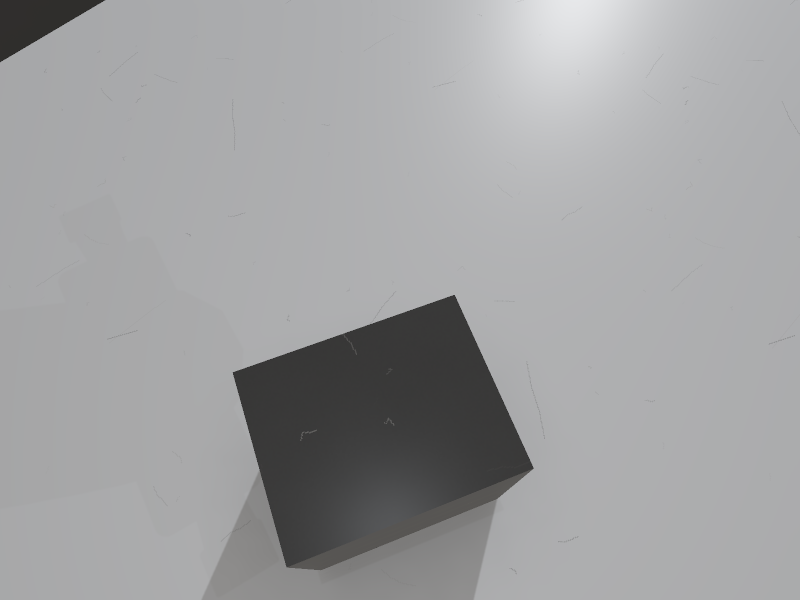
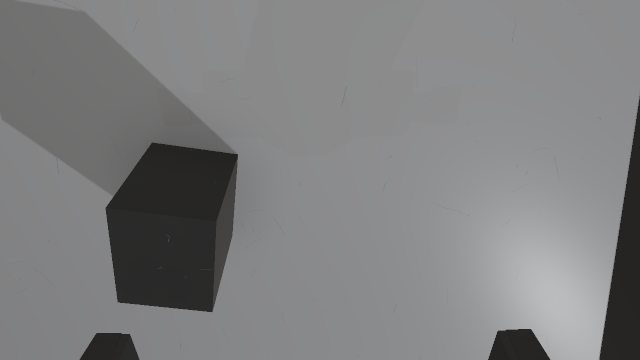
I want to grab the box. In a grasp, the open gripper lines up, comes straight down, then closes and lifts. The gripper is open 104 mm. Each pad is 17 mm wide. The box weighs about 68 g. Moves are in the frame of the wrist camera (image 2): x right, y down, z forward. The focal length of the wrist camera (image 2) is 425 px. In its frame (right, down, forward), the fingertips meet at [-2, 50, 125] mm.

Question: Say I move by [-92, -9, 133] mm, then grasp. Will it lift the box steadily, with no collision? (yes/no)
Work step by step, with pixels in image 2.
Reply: Open fingertips: [79, 247] and [251, 246]
Their height above the table: 47 mm
Way in: clear.
The fingers overlap it by 24 mm from their tips.
Width at the pads: 58 mm
Once gripped, the pads press on it about 10° from head-on.
Weight: about 68 g
Center of mass: [181, 224], 8 mm horizontally from the middle of where it's gripped
The pads can hold that.
Answer: yes

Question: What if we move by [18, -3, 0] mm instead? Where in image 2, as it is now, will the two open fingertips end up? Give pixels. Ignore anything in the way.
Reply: [199, 340] and [552, 337]

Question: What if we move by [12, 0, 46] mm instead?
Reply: [216, 305] and [475, 303]

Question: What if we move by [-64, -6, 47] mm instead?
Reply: [27, 289] and [285, 287]

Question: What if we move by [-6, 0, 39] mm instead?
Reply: [164, 310] and [433, 307]

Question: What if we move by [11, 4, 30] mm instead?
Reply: [202, 327] and [487, 325]
